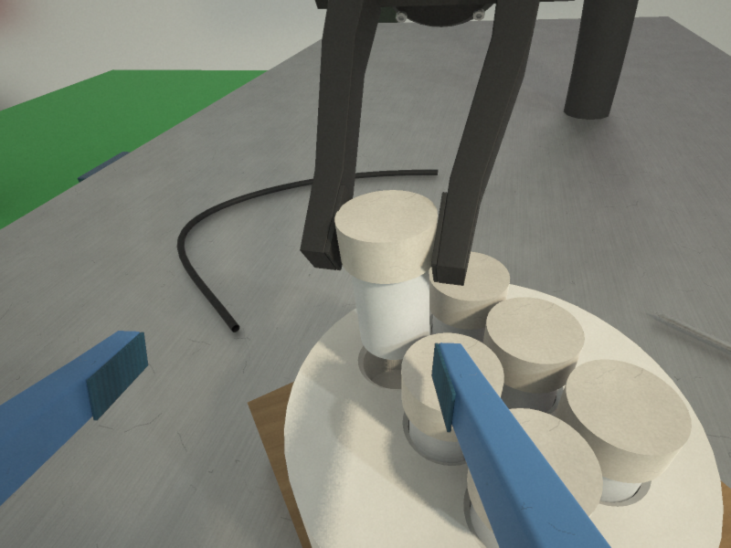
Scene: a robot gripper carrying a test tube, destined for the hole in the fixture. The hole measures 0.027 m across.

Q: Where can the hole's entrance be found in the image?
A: (395, 359)
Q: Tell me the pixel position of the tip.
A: (395, 335)
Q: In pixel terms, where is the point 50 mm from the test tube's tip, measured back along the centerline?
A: (386, 222)
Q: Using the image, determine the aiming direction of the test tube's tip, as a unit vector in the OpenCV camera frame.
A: [0.10, 0.79, 0.61]
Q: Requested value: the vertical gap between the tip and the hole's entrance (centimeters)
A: 1.7 cm
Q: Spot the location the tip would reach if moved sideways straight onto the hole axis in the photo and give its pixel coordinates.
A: (394, 329)
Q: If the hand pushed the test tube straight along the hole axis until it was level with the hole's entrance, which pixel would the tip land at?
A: (395, 364)
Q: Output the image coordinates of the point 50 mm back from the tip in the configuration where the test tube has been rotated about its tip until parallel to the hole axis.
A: (392, 222)
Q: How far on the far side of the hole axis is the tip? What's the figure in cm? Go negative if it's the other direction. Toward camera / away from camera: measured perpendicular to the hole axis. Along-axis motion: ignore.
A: -0.3
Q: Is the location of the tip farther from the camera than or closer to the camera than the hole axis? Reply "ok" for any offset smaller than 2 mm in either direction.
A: closer
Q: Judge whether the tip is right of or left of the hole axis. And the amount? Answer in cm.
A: 0.0 cm
